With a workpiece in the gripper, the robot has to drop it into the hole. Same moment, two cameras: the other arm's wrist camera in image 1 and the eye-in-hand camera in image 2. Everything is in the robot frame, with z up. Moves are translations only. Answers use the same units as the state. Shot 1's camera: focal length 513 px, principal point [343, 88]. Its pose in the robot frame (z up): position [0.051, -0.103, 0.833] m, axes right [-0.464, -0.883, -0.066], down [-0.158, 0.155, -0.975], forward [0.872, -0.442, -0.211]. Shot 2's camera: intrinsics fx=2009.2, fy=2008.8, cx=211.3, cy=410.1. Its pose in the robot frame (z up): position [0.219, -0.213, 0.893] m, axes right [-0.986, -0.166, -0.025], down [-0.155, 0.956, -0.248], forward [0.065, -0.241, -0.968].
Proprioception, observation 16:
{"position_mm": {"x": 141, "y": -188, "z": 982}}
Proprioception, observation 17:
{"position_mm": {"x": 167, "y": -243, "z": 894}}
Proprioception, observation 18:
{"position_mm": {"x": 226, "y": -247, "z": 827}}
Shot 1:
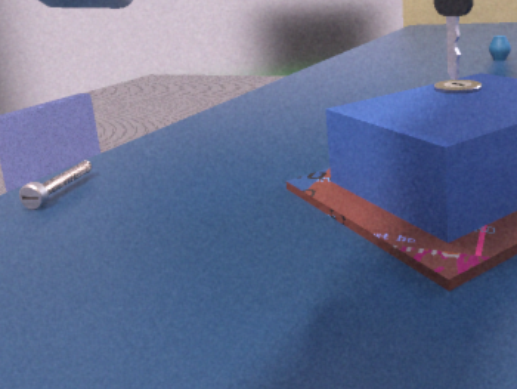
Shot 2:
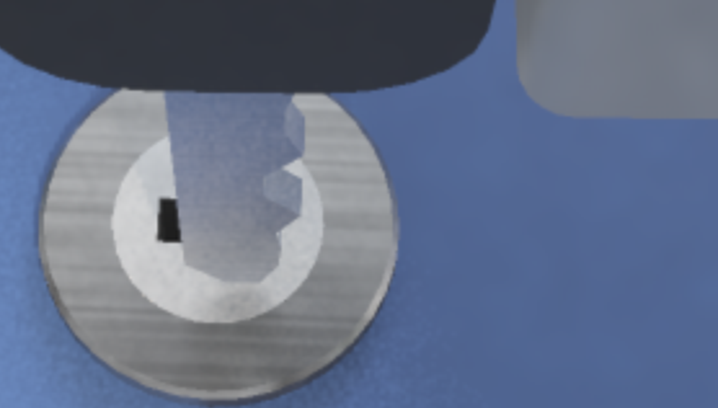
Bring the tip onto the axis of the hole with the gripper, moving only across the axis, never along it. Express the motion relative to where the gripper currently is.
{"x": 2, "y": -3, "z": 0}

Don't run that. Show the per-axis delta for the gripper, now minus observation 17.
{"x": 59, "y": -4, "z": -67}

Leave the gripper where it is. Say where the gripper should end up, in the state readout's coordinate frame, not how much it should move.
{"x": 226, "y": -247, "z": 827}
